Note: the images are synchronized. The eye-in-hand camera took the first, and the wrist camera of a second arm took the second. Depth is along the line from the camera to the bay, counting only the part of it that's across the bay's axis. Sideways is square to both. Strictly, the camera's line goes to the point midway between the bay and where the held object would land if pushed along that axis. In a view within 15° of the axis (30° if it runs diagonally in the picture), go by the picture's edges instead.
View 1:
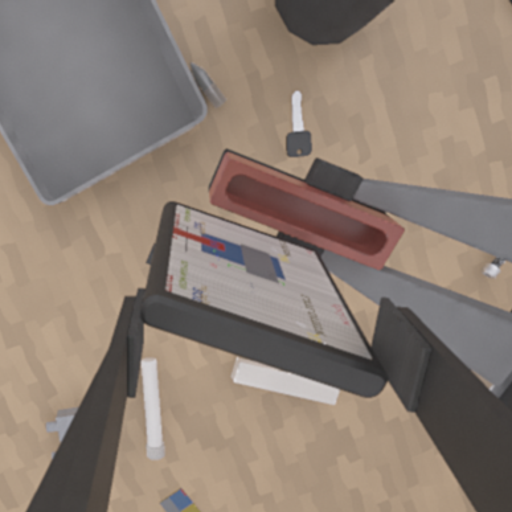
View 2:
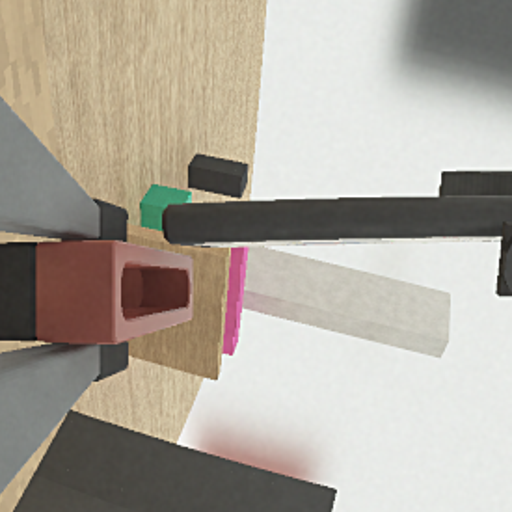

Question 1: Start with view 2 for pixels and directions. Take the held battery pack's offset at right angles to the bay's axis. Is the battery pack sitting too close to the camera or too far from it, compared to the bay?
Too far
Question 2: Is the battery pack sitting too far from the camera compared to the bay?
Yes
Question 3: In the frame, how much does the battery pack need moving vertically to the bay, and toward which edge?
13.5 mm, toward the bottom edge
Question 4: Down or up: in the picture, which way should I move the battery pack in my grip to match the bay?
down
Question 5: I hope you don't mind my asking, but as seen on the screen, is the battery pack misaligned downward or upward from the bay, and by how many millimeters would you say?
Upward, 13.5 mm
